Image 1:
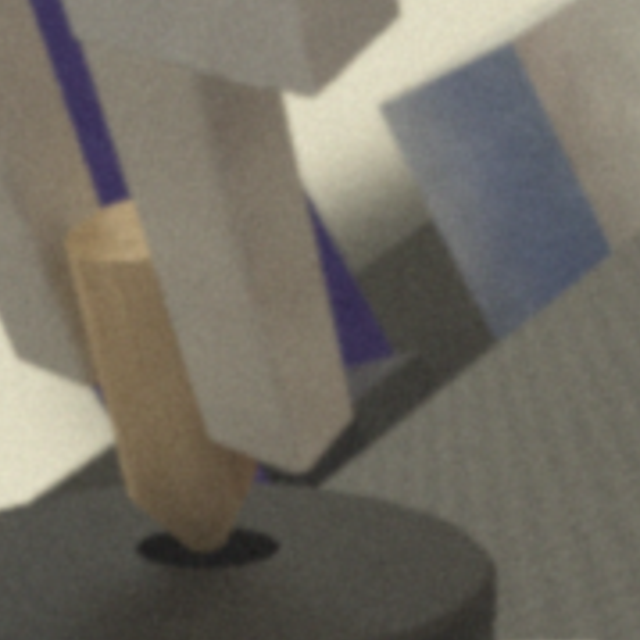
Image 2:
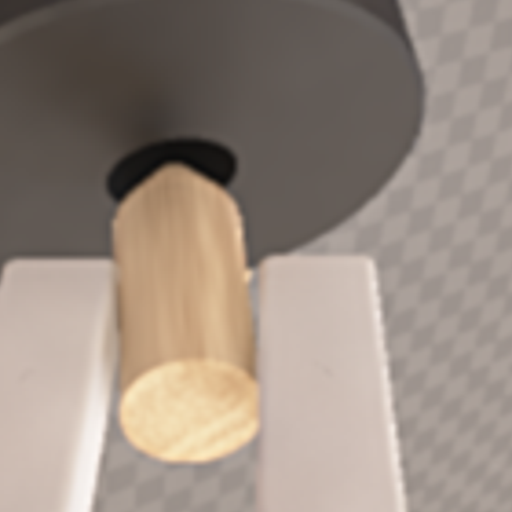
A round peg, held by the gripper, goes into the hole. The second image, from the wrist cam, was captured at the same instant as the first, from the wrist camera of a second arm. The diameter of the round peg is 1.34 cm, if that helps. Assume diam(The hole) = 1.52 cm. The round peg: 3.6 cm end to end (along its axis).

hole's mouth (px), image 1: (207, 546)
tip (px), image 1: (205, 539)
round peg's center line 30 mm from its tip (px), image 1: (149, 282)
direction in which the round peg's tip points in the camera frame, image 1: [0.14, 0.81, 0.57]
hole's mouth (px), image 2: (172, 176)
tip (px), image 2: (173, 181)
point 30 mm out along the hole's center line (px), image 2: (220, 420)
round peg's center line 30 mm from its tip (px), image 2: (189, 369)
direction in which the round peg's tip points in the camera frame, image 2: [-0.13, -0.57, 0.81]
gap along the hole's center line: 0.9 mm
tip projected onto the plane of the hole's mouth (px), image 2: (172, 174)
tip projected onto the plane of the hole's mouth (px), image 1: (206, 547)
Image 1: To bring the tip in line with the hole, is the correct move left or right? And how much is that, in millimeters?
right, 0.2 mm
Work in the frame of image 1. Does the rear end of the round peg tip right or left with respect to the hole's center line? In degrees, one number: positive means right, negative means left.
-9
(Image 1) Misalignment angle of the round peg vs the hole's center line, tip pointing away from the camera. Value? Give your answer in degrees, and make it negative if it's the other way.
19
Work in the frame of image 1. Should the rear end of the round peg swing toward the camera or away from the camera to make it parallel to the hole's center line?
away
